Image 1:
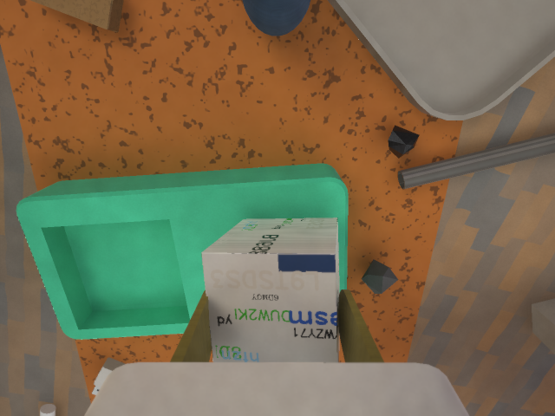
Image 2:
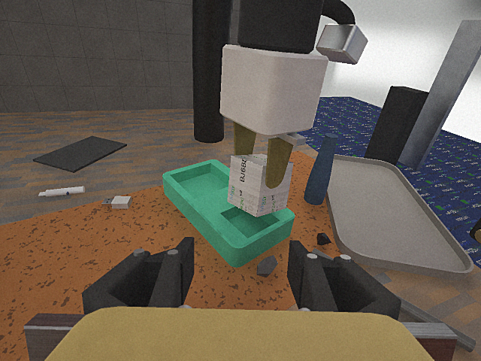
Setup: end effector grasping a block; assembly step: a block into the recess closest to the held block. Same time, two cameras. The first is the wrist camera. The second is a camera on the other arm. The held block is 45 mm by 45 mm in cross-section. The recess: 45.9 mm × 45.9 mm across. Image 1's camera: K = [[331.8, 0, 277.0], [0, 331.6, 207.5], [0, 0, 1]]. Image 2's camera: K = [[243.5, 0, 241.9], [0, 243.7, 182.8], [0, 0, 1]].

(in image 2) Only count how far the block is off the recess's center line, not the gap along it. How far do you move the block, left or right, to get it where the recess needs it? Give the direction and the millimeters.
5 mm left
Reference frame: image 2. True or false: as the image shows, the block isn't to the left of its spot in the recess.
True
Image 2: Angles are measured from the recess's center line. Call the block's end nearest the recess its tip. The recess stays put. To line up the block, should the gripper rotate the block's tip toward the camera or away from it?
Rotate the tip 15° away from the camera.
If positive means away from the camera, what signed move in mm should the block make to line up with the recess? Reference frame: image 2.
-8 mm
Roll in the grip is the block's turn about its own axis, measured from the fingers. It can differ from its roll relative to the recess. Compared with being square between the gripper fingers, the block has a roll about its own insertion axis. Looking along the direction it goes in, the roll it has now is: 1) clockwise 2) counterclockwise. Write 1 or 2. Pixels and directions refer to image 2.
2
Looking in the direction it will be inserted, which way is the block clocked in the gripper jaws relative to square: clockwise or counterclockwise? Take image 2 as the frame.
Counterclockwise
